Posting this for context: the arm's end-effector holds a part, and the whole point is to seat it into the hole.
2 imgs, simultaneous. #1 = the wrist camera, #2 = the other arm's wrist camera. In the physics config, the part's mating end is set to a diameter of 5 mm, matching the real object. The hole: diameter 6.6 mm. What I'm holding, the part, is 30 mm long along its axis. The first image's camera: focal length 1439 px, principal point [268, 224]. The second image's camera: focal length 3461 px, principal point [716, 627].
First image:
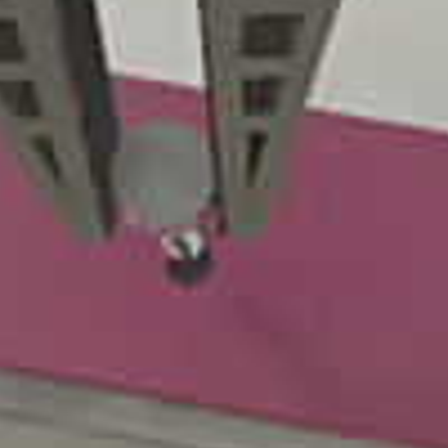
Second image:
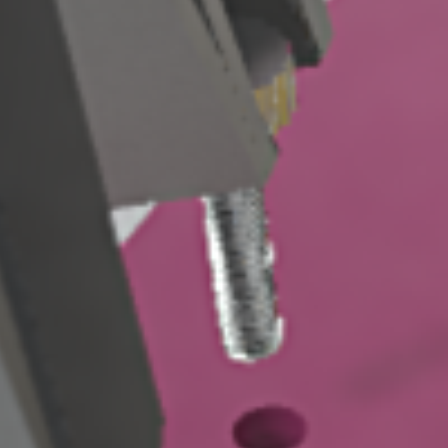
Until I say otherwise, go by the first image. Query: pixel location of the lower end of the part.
[183, 240]
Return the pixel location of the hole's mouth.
[188, 262]
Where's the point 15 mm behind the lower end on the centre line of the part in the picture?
[174, 208]
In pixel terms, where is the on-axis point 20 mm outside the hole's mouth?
[177, 224]
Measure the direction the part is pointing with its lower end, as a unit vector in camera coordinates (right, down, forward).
[0.01, 0.26, 0.97]
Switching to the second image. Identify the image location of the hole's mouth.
[269, 430]
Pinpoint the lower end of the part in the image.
[252, 343]
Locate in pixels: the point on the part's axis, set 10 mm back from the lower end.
[240, 251]
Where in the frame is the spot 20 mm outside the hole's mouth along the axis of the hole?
[247, 250]
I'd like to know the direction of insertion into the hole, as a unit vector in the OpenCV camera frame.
[0.00, 0.71, 0.71]
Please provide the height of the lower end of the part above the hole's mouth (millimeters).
9.8
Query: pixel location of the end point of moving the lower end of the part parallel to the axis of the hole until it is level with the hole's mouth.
[263, 430]
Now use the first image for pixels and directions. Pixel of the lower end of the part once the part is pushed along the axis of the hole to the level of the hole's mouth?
[188, 258]
